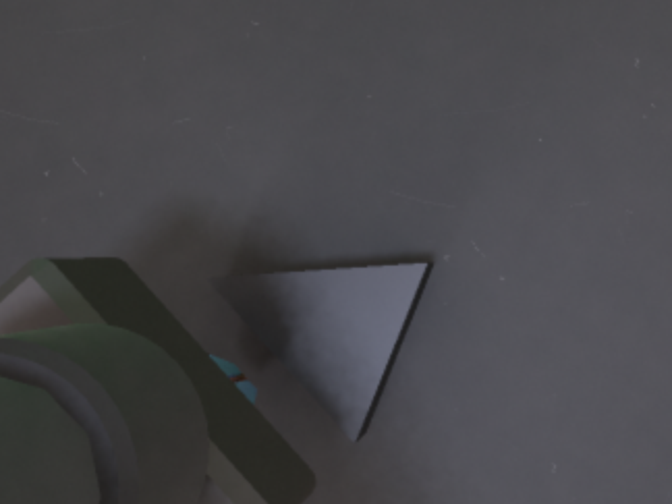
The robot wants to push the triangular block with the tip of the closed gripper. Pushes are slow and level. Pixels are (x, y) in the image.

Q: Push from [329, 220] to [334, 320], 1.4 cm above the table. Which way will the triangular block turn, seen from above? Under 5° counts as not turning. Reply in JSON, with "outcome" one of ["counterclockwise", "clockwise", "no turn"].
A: {"outcome": "no turn"}
